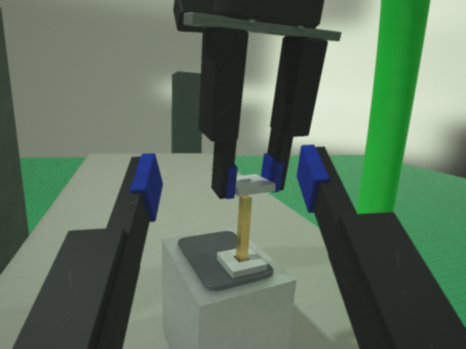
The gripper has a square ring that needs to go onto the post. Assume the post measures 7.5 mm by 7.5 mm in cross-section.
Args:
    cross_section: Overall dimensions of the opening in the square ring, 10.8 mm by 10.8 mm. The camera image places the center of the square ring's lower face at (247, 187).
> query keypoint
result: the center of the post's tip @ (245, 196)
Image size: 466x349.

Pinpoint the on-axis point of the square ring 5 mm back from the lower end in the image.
(247, 181)
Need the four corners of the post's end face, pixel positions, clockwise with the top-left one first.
(239, 195), (247, 194), (252, 197), (243, 198)
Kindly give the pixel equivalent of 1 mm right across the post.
1.3
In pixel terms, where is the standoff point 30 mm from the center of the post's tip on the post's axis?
(248, 159)
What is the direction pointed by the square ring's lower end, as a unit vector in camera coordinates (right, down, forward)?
[-0.01, 0.97, 0.25]
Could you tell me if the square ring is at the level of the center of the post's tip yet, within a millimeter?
No
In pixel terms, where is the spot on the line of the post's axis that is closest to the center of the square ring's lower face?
(246, 187)
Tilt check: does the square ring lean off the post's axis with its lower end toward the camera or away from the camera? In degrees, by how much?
Away, 1 deg
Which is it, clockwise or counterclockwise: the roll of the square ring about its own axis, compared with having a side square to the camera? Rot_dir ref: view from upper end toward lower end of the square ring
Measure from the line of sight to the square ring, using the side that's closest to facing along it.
Counterclockwise
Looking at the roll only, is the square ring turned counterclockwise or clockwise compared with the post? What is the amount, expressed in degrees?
Clockwise, 2 deg
